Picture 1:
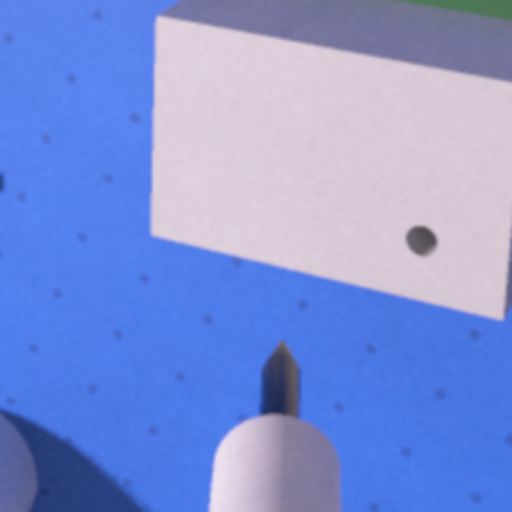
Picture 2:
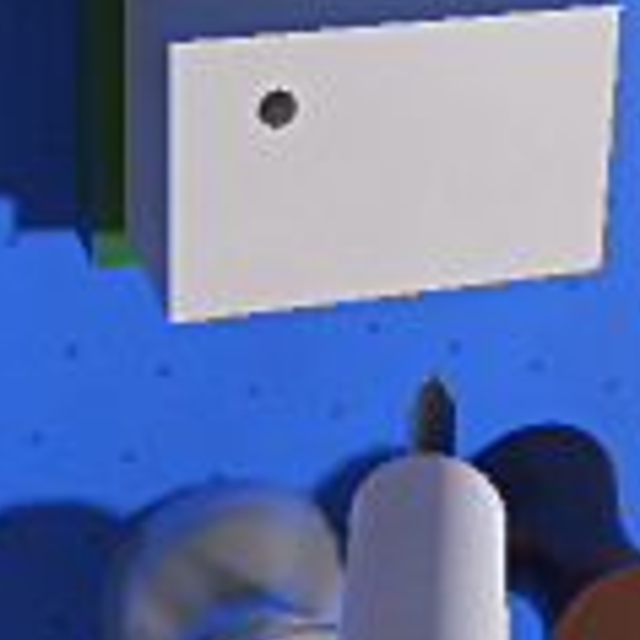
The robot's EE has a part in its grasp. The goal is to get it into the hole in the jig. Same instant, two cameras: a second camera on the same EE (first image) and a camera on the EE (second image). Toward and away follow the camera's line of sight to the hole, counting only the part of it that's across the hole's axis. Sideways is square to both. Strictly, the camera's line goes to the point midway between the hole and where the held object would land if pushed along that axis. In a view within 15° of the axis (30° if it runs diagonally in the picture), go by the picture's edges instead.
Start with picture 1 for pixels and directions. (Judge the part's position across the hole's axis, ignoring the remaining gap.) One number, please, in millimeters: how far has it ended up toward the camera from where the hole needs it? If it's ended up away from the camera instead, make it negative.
+6 mm
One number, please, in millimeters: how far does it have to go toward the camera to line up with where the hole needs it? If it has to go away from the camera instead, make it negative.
-6 mm
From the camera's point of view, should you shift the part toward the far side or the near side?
The far side
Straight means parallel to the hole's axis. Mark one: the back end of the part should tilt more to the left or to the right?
left
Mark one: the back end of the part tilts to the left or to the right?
right
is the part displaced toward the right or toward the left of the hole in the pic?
toward the left
